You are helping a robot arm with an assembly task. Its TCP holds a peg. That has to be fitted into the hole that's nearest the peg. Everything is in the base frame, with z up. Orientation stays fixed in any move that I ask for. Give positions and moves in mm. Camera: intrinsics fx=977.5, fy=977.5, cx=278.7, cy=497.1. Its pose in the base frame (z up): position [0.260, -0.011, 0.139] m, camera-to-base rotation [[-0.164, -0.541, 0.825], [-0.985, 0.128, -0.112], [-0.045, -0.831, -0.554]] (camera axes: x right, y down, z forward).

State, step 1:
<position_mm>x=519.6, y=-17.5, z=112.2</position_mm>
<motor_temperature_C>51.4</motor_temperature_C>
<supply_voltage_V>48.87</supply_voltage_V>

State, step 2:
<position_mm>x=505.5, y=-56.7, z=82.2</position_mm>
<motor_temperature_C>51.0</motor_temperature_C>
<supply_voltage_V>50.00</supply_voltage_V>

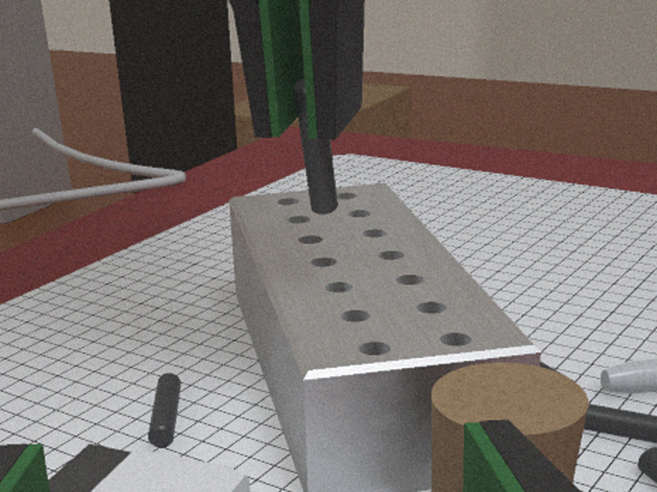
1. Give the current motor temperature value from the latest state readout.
51.0 C

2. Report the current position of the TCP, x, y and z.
x=505.5, y=-56.7, z=82.2

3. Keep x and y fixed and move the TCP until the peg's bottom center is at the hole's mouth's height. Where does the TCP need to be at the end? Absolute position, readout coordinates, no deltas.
x=505.5, y=-56.7, z=60.8

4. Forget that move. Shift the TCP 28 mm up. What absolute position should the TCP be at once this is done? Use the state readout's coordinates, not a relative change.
x=505.5, y=-56.7, z=110.2

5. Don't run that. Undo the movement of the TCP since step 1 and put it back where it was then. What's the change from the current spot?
x=14.1, y=39.2, z=30.0
